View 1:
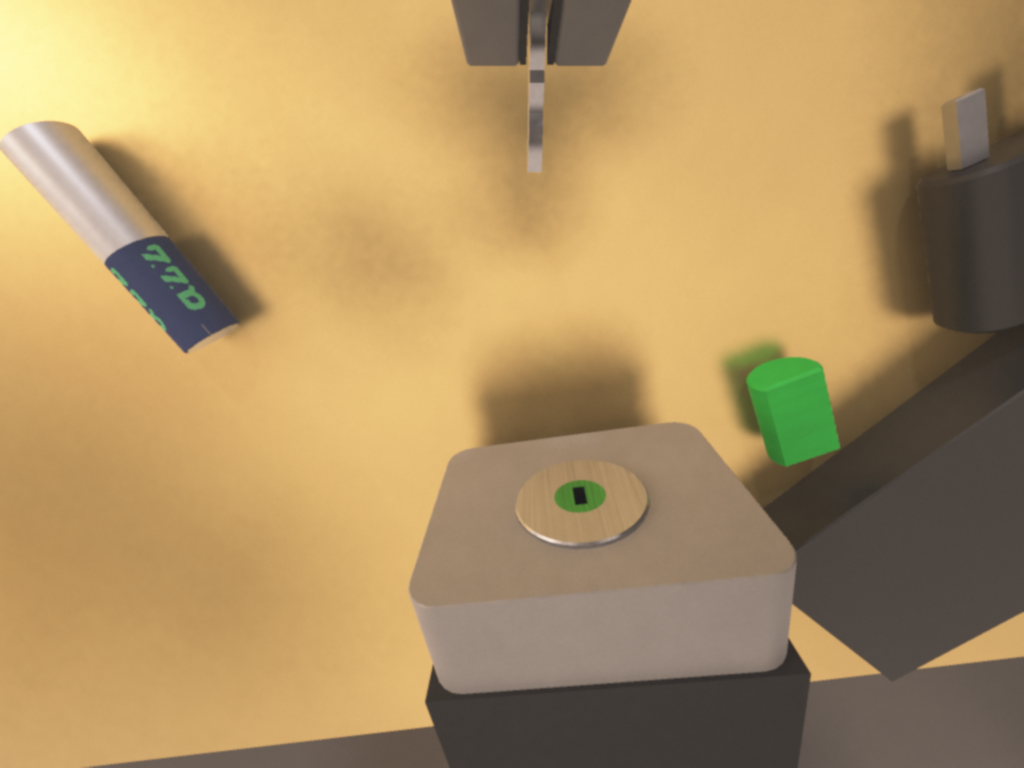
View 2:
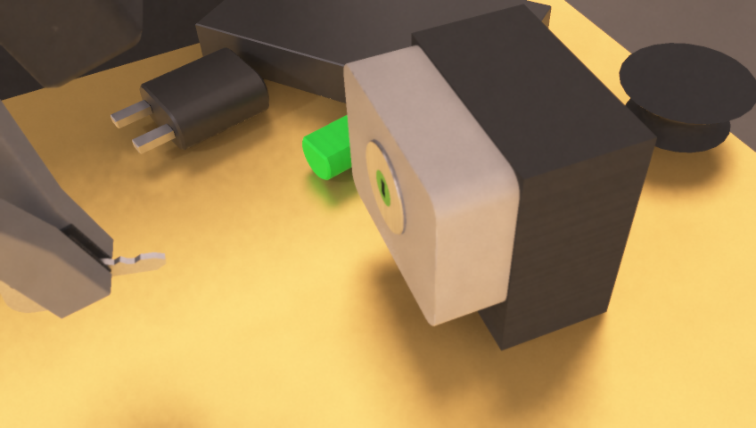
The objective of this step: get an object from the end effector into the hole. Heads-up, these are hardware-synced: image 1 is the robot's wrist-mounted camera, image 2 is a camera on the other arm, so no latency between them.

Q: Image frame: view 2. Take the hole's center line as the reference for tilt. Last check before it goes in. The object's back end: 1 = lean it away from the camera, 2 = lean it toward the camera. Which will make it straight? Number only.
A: 2
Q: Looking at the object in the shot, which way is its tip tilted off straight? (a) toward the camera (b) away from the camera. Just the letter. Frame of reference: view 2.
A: a
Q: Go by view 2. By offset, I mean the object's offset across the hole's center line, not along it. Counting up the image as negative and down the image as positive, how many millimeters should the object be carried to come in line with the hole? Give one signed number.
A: -1.0 mm
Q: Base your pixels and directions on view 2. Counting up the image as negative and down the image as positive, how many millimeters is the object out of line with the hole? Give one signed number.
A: +1.0 mm
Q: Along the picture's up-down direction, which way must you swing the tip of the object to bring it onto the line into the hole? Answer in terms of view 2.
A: Upward
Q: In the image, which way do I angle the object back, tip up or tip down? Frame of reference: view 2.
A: Tip up
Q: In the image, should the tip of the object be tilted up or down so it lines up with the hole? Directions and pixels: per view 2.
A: up
